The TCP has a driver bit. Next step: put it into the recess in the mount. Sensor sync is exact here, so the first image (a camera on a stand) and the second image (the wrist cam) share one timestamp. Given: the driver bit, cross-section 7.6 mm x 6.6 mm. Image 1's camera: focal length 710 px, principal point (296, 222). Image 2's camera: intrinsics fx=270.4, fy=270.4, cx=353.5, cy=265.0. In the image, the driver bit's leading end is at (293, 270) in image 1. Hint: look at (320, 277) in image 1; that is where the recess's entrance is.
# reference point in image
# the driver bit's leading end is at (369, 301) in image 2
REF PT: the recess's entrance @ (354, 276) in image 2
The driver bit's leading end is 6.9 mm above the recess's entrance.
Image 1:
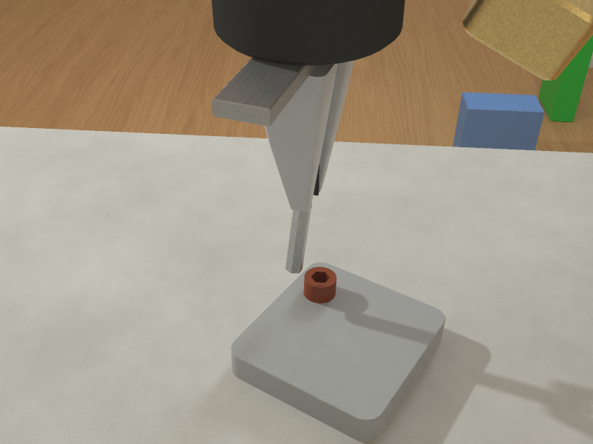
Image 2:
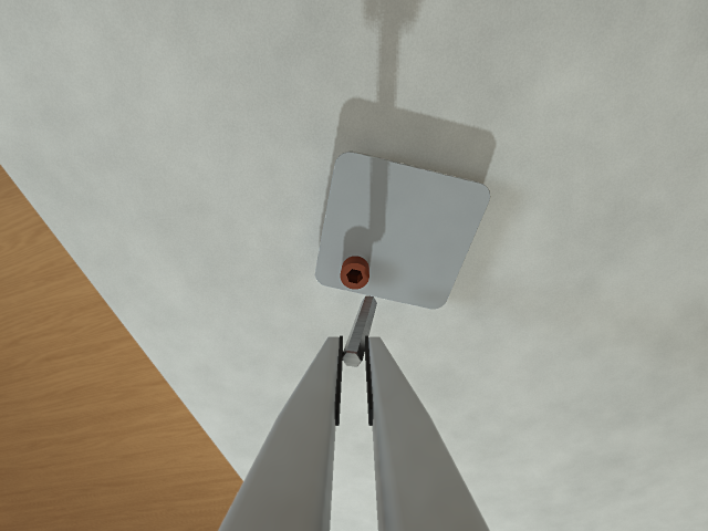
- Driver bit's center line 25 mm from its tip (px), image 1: (300, 220)
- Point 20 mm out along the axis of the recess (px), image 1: (322, 241)
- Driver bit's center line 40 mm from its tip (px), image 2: (352, 355)
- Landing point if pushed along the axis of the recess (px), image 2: (369, 294)
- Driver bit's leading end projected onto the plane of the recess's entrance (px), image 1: (293, 281)
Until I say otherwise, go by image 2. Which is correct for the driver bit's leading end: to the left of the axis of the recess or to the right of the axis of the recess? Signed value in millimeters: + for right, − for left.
7.8
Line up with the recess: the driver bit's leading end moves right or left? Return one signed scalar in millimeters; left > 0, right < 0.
7.8
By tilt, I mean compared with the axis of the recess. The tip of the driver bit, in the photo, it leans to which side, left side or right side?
right
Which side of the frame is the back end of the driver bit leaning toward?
Left
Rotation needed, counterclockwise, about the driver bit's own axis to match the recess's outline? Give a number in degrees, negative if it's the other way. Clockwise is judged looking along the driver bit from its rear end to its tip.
-13
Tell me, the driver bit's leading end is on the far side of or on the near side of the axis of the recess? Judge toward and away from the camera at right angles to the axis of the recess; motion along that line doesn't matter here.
Far side
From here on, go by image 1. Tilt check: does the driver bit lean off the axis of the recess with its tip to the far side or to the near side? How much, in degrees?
Near side, 8°
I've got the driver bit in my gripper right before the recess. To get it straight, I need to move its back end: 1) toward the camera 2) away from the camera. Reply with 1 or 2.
1
